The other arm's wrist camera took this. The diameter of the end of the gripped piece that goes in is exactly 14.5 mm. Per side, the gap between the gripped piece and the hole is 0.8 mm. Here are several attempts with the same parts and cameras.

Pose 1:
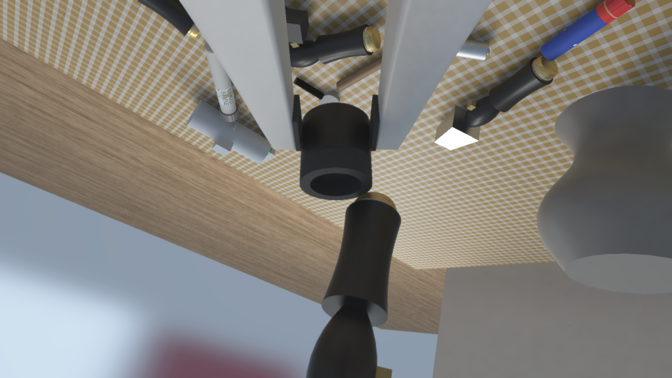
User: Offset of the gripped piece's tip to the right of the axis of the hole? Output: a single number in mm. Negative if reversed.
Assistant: 12.6

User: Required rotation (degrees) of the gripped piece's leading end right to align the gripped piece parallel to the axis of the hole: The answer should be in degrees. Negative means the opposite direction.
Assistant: -12

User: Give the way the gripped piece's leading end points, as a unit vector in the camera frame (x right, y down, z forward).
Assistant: [0.22, -0.73, 0.64]

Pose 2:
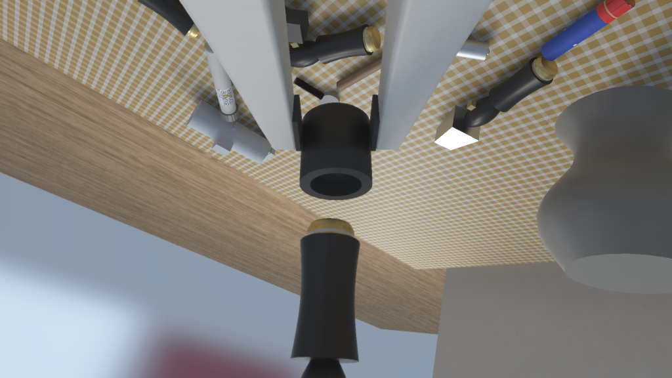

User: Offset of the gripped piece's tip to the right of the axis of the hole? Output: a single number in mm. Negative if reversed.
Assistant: -1.5

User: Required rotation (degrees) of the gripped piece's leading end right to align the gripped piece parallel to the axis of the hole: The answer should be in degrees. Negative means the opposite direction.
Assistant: -2

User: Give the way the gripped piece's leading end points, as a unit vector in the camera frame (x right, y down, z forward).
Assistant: [0.04, -0.89, 0.46]

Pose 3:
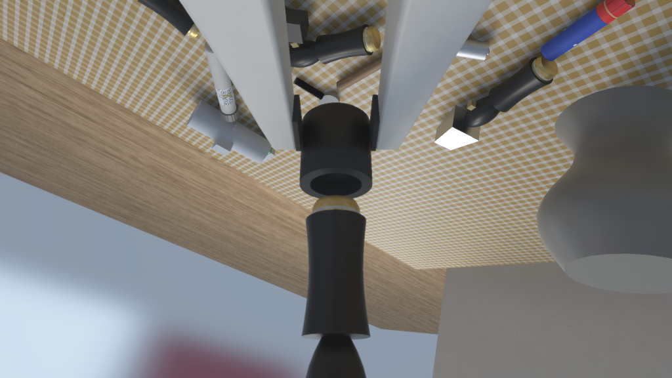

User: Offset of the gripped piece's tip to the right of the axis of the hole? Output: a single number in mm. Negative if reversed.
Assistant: 0.0

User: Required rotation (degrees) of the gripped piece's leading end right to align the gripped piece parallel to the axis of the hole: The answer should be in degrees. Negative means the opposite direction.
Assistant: 0

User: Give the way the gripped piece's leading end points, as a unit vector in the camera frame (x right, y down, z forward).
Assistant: [0.00, -0.90, 0.44]

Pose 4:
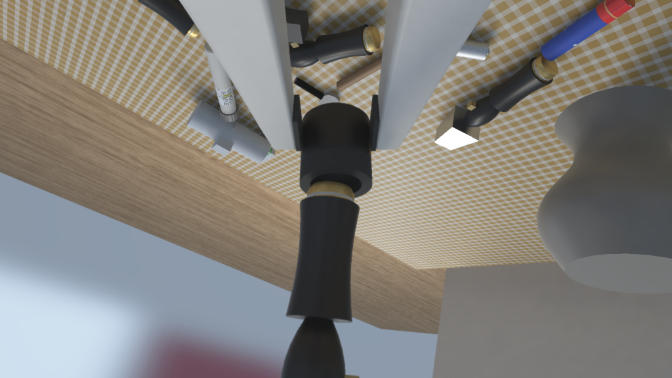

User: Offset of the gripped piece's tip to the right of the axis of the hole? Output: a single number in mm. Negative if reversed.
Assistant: -1.4

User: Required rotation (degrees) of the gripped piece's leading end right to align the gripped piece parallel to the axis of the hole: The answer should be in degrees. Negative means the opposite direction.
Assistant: -5

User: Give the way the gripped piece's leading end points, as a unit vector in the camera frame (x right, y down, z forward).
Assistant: [0.08, -0.92, 0.38]
